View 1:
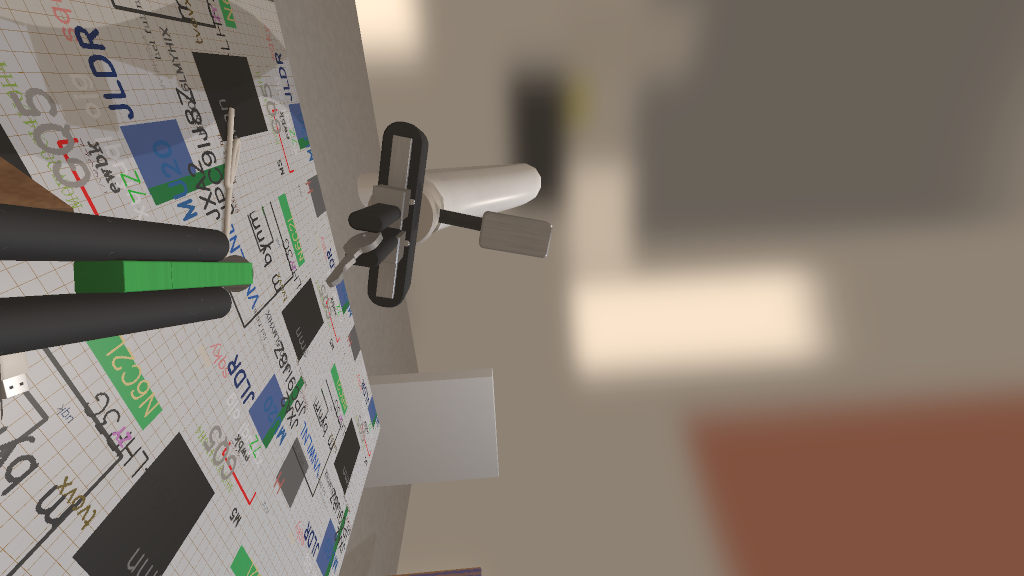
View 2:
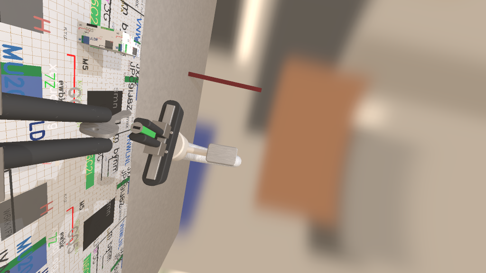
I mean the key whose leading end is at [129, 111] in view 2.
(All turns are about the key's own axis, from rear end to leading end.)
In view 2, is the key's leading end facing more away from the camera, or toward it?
away
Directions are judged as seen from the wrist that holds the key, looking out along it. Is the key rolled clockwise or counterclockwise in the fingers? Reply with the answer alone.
clockwise
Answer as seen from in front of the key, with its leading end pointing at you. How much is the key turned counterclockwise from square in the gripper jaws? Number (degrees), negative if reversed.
+22
